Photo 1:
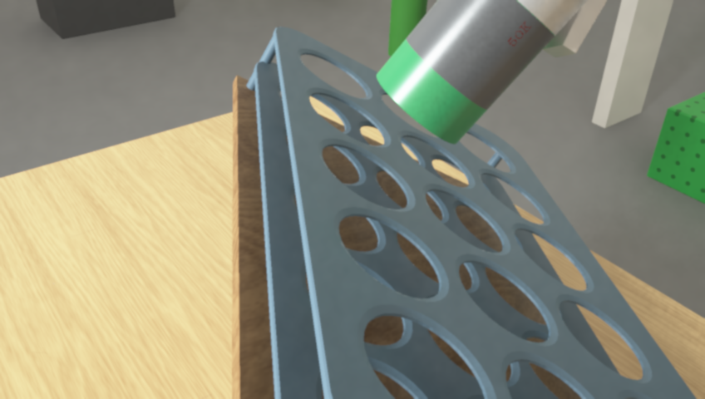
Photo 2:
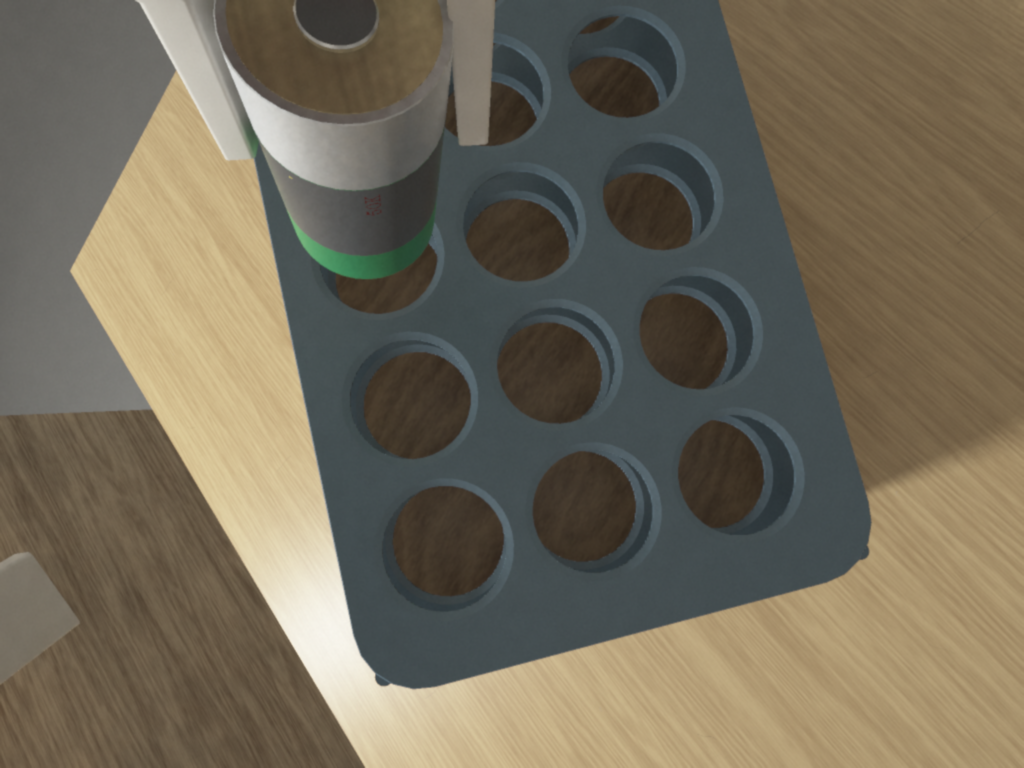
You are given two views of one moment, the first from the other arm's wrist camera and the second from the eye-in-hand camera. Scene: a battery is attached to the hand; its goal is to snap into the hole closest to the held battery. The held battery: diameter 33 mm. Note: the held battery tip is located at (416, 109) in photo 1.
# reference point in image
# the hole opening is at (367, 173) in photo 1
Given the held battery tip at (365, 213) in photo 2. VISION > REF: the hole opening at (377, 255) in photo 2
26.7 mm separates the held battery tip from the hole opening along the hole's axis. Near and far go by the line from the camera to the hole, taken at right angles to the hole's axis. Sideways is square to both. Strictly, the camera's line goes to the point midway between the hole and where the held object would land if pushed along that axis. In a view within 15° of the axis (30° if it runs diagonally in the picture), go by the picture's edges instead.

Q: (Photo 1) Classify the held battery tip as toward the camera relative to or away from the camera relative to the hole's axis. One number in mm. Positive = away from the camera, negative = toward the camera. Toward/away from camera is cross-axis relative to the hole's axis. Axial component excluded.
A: 1.2
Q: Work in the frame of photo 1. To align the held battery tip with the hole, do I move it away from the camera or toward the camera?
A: toward
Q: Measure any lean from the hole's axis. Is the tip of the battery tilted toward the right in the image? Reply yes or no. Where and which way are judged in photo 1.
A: no
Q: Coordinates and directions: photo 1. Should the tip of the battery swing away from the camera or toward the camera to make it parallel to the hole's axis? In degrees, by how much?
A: away, 4.6°
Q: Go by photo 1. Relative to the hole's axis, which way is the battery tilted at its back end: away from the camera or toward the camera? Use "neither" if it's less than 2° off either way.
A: away
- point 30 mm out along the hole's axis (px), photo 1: (418, 99)
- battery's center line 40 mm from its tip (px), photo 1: (506, 5)
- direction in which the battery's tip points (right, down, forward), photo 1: [-0.62, 0.71, 0.34]
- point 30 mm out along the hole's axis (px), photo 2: (355, 211)
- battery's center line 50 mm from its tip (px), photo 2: (345, 70)
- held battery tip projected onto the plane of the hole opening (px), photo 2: (383, 252)
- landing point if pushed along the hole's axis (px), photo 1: (371, 174)
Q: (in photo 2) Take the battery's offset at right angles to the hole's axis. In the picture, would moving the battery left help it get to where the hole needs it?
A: Yes
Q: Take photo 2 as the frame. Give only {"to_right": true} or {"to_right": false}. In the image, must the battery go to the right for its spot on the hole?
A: {"to_right": false}
